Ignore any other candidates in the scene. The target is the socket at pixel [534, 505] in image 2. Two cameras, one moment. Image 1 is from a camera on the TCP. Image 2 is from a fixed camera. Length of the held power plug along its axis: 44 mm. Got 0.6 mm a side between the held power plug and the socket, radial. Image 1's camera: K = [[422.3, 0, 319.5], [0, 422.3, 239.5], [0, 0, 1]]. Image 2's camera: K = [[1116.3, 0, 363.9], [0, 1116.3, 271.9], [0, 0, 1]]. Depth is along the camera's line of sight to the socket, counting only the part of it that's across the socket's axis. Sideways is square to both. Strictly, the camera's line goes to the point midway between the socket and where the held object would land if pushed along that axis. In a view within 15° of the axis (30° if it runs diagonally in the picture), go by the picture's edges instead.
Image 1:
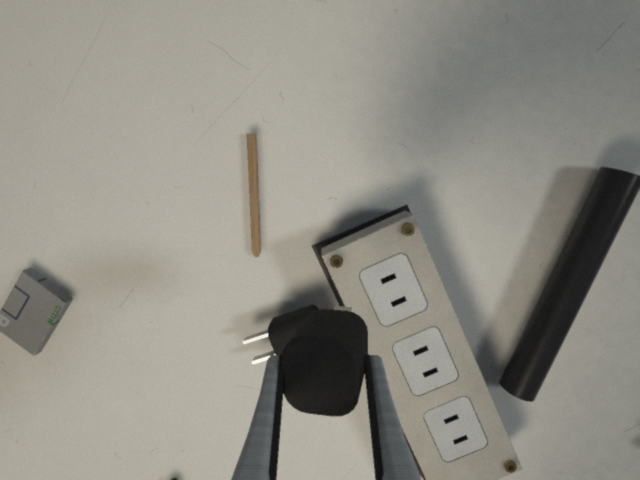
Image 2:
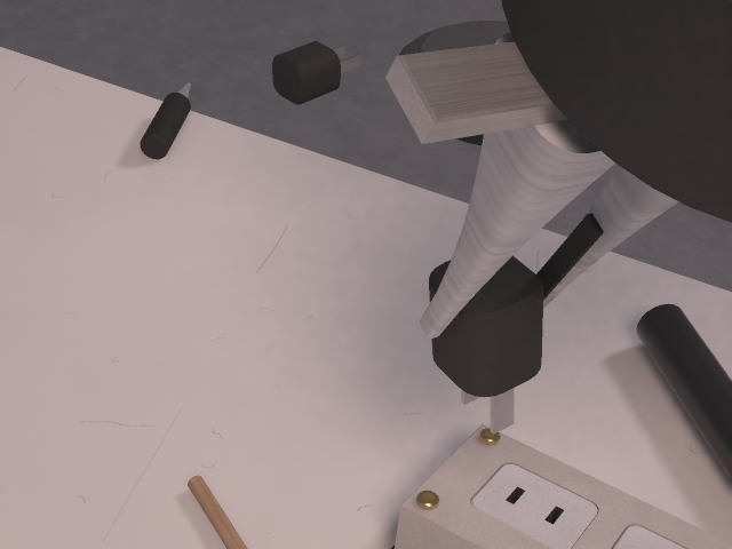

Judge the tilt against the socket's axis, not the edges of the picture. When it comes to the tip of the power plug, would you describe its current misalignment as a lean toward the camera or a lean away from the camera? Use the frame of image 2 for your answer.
Away
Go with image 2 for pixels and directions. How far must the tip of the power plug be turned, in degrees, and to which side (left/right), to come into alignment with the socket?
8 degrees, left
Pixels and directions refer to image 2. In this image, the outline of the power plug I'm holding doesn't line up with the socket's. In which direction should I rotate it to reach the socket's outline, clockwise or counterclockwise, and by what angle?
Counterclockwise, 25°.
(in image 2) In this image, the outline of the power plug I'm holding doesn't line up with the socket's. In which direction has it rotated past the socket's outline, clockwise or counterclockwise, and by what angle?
Clockwise, 25°.
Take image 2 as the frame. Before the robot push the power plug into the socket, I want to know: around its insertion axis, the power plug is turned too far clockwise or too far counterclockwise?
Too far clockwise
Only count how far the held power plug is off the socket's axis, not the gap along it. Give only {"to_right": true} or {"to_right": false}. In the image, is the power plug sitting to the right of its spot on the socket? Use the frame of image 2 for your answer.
{"to_right": false}
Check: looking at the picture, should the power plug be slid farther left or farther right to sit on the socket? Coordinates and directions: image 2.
Farther right
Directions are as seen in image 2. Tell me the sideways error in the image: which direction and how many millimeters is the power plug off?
Left, 18 mm
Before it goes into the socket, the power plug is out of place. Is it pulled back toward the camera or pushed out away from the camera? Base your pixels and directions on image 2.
Pulled back
